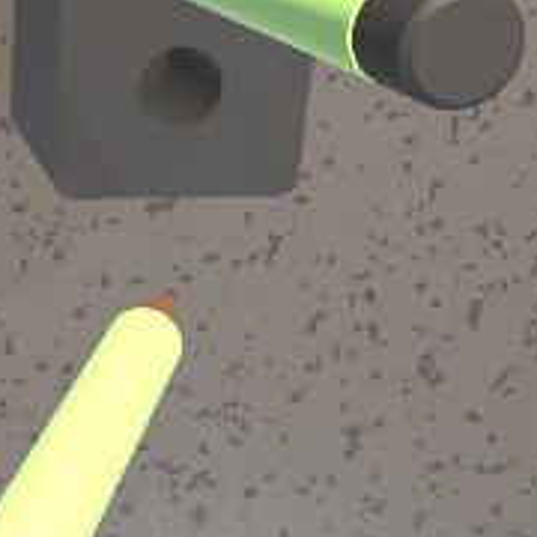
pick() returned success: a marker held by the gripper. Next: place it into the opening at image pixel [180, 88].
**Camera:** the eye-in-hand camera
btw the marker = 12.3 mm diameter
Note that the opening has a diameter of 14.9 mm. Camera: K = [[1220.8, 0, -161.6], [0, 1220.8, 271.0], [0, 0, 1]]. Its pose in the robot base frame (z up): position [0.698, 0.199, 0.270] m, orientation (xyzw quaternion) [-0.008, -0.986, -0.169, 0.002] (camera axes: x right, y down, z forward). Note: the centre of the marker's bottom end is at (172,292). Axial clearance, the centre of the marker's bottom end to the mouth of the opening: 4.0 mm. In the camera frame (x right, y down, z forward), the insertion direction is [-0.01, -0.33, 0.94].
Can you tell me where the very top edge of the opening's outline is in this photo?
(184,46)

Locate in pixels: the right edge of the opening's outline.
(222,88)

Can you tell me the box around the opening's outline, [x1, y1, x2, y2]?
[137, 46, 222, 129]

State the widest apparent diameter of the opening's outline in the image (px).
88

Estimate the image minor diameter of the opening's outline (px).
80

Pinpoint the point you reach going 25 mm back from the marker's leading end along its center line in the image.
(141,347)

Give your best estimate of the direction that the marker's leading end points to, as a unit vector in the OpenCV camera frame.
[0.43, -0.35, 0.83]

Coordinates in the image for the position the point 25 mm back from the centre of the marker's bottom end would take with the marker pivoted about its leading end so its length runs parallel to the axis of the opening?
(212,345)

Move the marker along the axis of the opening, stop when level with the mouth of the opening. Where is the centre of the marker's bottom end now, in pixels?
(166,285)

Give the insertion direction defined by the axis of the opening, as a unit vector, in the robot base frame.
[0.00, 0.00, -1.00]

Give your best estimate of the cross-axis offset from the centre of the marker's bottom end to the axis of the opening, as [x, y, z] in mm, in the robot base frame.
[0.4, -36.9, 0.0]

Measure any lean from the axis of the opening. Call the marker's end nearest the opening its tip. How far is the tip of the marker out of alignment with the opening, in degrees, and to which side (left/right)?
26 degrees, right

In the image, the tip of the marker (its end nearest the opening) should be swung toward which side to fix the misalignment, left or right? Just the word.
left

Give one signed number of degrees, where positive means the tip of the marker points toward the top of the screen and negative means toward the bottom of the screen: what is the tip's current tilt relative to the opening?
3

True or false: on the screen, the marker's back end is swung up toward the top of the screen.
False

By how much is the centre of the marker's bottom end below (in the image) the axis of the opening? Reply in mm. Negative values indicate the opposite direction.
+36.9

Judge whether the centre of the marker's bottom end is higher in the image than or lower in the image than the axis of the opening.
lower

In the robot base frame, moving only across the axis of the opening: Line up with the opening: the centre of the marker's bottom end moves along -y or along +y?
-y

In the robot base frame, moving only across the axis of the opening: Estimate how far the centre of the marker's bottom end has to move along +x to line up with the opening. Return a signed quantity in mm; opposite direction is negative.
+0.4
